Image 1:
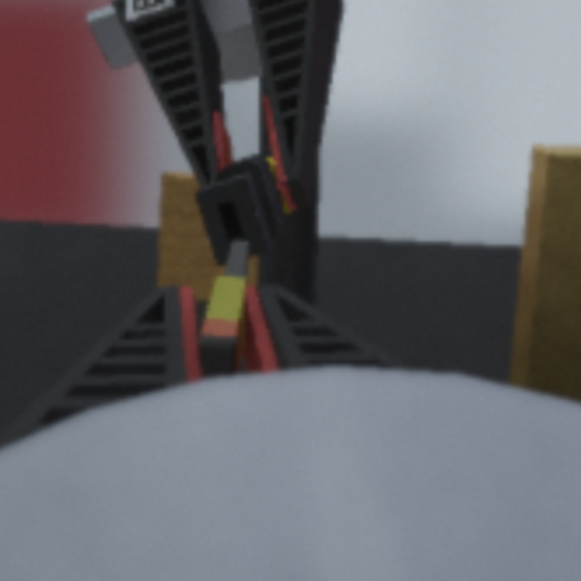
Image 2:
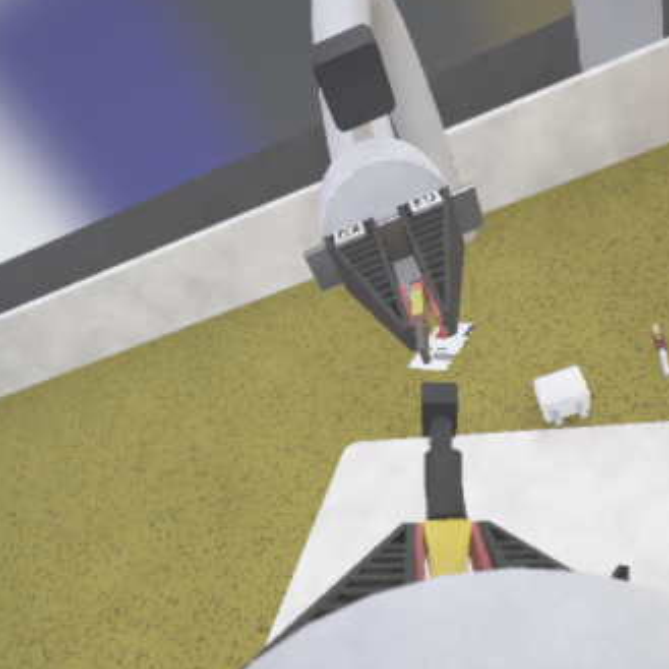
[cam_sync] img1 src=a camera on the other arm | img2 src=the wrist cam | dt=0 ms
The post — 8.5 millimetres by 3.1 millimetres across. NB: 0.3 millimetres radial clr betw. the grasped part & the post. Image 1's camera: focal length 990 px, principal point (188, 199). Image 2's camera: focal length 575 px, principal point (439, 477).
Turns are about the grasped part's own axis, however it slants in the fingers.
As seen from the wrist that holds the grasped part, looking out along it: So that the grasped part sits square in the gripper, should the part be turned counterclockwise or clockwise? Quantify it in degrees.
0.0°
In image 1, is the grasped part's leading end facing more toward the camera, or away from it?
toward
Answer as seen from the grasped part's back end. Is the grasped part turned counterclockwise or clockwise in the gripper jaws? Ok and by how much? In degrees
0.0°
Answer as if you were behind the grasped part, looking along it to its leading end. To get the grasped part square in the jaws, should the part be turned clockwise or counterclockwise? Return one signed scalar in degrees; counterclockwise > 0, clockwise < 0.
0.0
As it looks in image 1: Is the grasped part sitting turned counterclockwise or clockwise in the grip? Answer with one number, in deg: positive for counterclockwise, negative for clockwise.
0.0
